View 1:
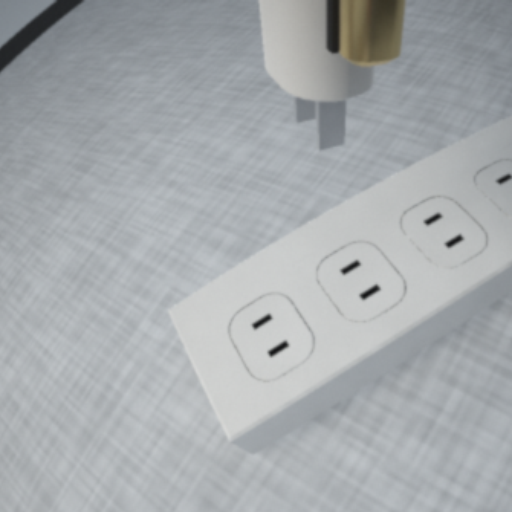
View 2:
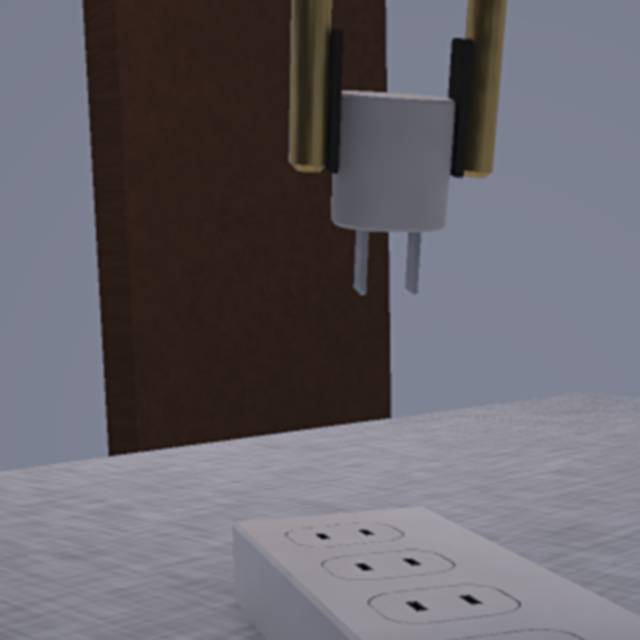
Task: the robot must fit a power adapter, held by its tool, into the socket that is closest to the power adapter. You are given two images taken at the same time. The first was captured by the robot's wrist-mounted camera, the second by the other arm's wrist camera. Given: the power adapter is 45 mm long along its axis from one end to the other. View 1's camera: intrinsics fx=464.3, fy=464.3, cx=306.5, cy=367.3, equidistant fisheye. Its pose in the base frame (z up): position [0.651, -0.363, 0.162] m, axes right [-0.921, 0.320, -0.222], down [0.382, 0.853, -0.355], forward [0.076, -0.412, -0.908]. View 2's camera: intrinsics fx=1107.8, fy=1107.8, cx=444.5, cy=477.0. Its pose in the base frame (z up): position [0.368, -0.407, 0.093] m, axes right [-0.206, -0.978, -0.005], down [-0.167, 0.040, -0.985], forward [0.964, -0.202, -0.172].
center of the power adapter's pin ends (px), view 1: (318, 132)
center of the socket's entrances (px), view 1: (360, 279)
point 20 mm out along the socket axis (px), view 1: (352, 246)
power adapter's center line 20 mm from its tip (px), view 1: (317, 57)
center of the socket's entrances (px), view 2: (388, 564)
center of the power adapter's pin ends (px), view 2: (385, 292)
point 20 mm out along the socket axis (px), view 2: (387, 485)
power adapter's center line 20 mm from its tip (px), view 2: (389, 207)
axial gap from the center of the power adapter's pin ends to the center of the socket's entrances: 67.1 mm
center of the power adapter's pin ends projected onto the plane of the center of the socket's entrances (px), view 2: (389, 563)
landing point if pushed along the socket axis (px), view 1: (357, 279)

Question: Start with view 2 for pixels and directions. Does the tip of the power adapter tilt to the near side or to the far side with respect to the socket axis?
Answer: far side

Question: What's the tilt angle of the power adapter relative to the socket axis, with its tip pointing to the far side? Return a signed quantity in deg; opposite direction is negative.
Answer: 12

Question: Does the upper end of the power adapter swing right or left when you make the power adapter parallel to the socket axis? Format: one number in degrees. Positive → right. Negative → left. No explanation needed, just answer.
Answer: -4

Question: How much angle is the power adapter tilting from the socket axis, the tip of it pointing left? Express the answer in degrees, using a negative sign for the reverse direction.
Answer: 4

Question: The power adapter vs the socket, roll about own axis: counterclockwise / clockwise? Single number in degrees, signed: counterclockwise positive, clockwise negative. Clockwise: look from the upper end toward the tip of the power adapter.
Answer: -5

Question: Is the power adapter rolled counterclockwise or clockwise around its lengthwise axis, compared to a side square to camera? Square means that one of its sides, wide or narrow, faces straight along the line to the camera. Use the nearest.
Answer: counterclockwise

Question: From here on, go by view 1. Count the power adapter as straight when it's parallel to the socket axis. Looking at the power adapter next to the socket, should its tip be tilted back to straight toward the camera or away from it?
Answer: Its tip should be tilted back away from the camera.

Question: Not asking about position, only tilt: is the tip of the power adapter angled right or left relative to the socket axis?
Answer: left
